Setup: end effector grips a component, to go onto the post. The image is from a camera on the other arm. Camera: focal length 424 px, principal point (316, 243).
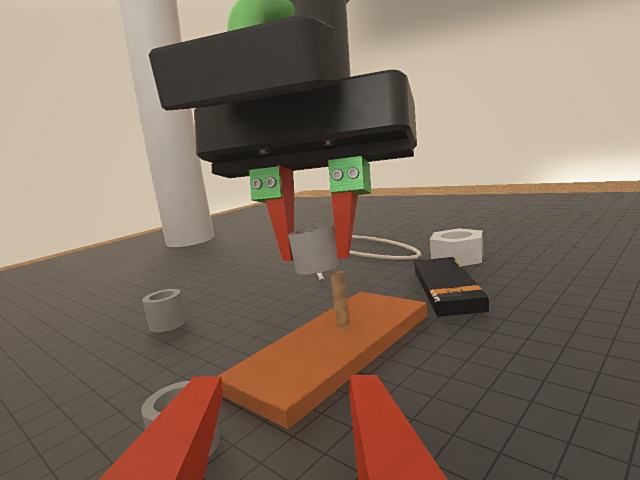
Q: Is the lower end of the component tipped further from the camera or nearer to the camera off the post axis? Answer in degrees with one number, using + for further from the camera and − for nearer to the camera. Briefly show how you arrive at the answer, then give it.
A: If it were straight, the component would be seen about 73° from end-on
It's seen about 79° from end-on
Its back end leans 79 - 73 = 6° further from the camera, so its lower end points nearer to the camera
Answer: -6
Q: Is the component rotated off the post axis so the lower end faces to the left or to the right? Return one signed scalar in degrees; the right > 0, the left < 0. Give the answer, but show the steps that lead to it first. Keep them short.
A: Lower end at (319, 268)
20 mm back along its center line: (311, 232)
If it were straight, that would be at (314, 232)
The difference has a component of 2.5 px to the left
At about 1.88 px/mm, that's 2.5 / 1.88 = 1.3 mm
Its back end leans asin(1.3 / 20) = 4° that way, so its lower end points to the right
Answer: 4
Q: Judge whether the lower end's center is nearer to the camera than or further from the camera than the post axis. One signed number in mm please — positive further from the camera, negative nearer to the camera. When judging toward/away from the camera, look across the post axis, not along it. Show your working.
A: Lower end at (319, 268), post at (336, 273)
Gap along the axis ≈ 1.7 mm
Pushed straight on, it lands at (319, 271)
Its miss has a component of 3.9 px further from the camera
Scale that way ≈ 0.57 px/mm
Offset = 3.9 / 0.57 = 6.8 mm
Answer: 6.8
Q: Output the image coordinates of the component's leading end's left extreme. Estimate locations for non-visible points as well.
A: (296, 272)
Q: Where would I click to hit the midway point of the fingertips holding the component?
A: (315, 259)
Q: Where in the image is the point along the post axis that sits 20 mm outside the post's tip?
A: (332, 236)
